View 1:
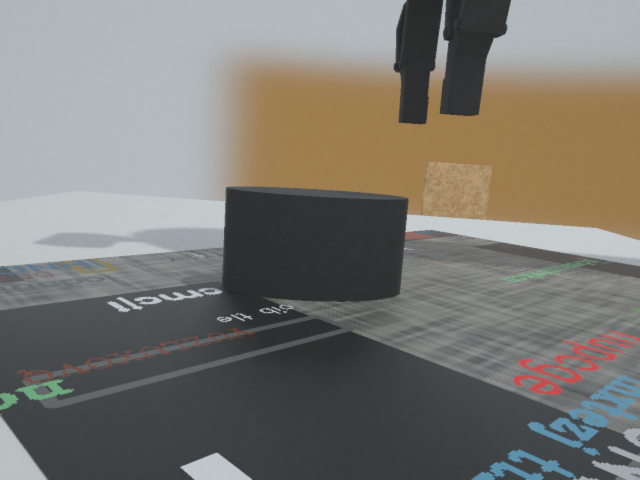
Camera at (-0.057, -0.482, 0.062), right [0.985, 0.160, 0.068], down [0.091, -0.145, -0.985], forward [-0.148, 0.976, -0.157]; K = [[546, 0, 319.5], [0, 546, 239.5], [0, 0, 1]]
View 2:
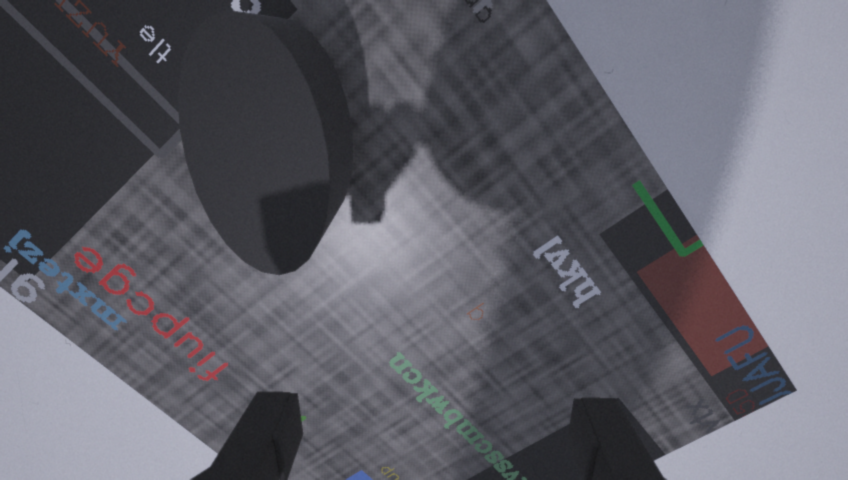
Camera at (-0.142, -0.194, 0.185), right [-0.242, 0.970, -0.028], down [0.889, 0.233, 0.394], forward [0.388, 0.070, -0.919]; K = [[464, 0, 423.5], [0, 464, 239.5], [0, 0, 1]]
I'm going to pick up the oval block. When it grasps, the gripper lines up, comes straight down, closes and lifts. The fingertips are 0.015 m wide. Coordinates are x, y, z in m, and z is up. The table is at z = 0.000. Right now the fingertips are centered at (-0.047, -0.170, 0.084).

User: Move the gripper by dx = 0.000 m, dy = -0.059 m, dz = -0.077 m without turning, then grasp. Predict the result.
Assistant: A finger catches its edge, and pushes it aside.
